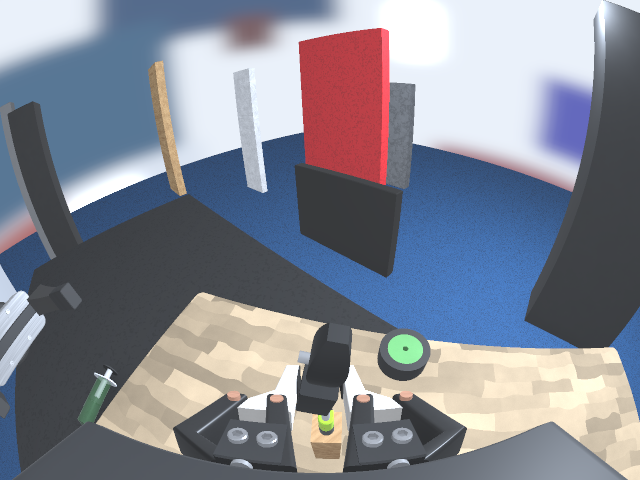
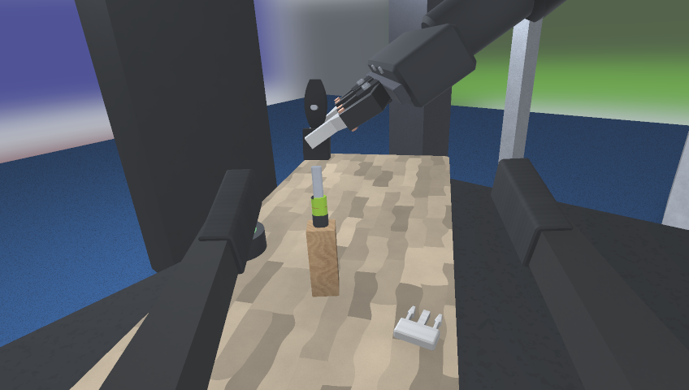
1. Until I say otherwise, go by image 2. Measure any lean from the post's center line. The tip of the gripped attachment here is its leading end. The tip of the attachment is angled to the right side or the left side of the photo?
It is angled to the left side.
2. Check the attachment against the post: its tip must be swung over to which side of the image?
Right
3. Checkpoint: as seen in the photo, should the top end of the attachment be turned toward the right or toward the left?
left
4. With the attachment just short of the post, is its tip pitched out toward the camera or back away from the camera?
Out toward the camera
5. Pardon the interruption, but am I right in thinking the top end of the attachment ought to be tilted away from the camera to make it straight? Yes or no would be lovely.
No
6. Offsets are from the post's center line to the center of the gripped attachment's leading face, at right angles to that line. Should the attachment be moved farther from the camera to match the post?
Yes
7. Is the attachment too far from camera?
No
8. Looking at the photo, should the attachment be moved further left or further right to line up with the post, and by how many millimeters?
Further left, 1.4 mm
